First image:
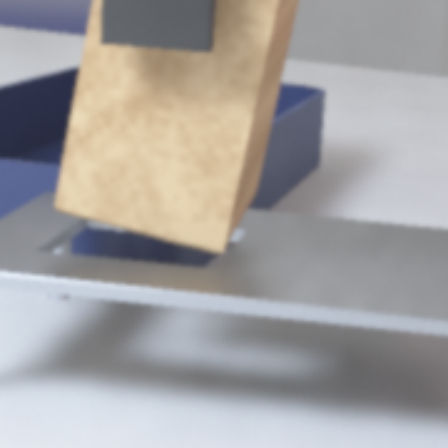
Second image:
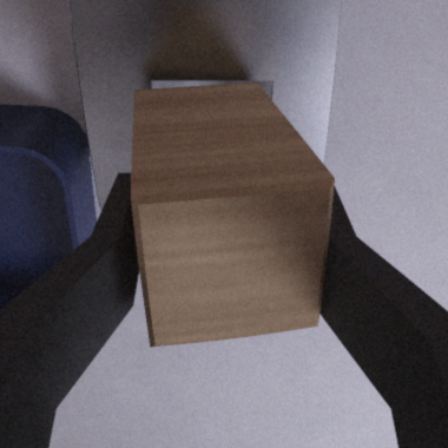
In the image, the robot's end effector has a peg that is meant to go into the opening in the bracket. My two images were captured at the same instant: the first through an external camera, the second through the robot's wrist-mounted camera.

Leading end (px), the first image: (159, 204)
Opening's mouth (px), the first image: (147, 239)
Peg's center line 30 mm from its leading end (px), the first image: (185, 78)
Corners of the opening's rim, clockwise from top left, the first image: (36, 250), (87, 214), (247, 230), (215, 269)
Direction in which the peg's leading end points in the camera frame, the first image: [-0.22, 0.94, 0.24]
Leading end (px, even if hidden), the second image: (197, 141)
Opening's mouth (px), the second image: (212, 133)
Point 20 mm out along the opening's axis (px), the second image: (211, 168)
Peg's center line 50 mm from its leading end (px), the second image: (222, 226)
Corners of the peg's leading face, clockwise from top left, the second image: (138, 92), (252, 85), (251, 186), (146, 195)
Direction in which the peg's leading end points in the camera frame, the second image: [-0.16, -0.37, 0.91]
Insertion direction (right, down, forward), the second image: [0.00, -0.52, 0.85]
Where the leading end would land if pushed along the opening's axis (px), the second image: (198, 130)
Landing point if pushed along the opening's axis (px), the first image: (157, 236)
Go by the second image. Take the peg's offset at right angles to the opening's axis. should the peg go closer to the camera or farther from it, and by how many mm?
farther from the camera, 1 mm
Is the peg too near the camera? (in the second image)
Yes
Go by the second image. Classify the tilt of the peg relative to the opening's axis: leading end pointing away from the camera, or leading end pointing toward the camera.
Away
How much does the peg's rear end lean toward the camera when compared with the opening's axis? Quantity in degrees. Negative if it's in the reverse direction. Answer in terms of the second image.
10
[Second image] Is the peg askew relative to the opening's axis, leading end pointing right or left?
Left
